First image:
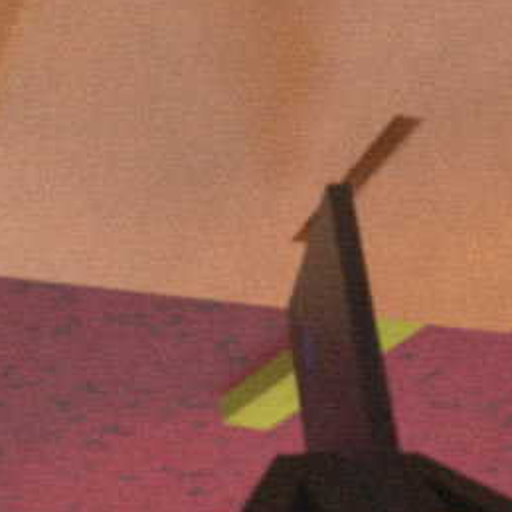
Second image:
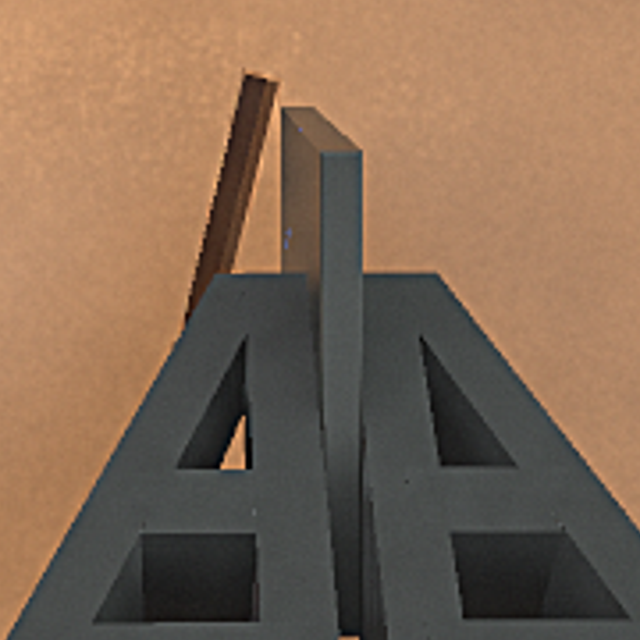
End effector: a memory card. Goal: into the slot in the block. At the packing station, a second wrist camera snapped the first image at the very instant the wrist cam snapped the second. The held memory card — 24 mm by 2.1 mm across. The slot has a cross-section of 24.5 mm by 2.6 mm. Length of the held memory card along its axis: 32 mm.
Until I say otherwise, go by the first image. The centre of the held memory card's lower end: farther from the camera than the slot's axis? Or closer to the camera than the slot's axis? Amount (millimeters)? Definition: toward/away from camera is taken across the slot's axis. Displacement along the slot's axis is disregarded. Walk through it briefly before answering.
Leading end at [315, 250], slot at [351, 186]
Gap along the axis ≈ 7.8 mm
Pushed straight in, it lands at [305, 177]
Its miss has a component of 15.1 px closer to the camera
Scale that way ≈ 5.24 px/mm
Offset = 15.1 / 5.24 = 2.9 mm
Answer: closer, 2.9 mm
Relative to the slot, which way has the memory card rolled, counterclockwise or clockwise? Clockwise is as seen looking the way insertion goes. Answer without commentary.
counterclockwise
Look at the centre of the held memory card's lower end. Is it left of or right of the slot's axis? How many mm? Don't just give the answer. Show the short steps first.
Leading end at [315, 250], slot at [351, 186]
Gap along the axis ≈ 7.8 mm
Pushed straight in, it lands at [305, 177]
Its miss has a component of 44.5 px left
Scale that way ≈ 10.6 px/mm
Offset = 44.5 / 10.6 = 4.2 mm
Answer: left, 4.2 mm
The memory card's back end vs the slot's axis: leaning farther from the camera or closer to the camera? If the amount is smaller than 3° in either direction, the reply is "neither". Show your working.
If it were straight, the memory card would be seen about 63° from end-on
It's seen about 62° from end-on
Its back end leans 63 - 62 = 1° closer to the camera, so its leading end points farther from the camera
Answer: neither
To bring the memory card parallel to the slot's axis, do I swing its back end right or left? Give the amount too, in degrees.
left, 1°
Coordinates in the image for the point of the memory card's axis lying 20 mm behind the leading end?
[349, 463]
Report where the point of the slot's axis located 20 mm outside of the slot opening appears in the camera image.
[383, 383]
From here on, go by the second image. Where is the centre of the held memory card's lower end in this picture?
[296, 285]
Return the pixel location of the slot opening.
[220, 244]
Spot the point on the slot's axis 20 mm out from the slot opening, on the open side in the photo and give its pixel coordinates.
[233, 287]
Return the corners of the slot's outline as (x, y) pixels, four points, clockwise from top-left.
[244, 73], [279, 81], [197, 413], [162, 405]
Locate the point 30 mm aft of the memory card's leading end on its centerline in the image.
[338, 388]
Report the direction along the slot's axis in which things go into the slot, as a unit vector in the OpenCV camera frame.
[-0.01, -0.05, 1.00]
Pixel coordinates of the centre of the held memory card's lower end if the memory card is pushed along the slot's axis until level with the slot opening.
[287, 268]
